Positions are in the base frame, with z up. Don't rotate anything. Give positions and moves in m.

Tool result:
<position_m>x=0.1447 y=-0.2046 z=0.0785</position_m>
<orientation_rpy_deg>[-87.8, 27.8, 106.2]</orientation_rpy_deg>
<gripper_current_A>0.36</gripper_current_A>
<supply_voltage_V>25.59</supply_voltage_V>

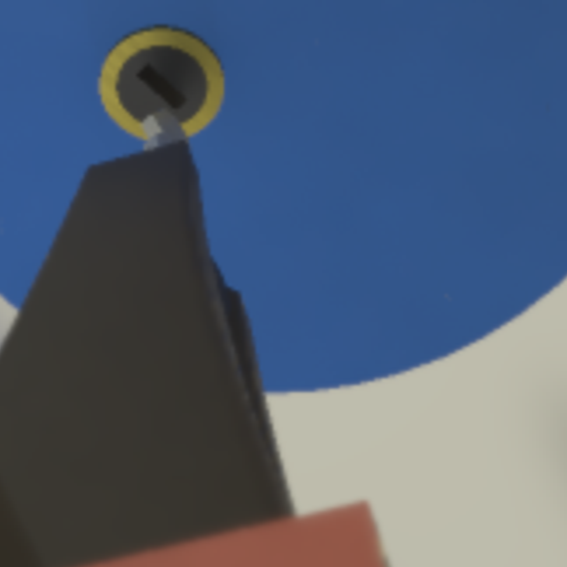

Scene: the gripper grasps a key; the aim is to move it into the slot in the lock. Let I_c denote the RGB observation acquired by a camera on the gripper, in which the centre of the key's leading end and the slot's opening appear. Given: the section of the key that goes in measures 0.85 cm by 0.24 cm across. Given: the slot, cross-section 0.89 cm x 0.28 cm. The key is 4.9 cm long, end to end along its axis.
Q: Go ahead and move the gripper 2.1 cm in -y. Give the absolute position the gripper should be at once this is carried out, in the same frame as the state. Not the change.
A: x=0.1447 y=-0.2256 z=0.0785
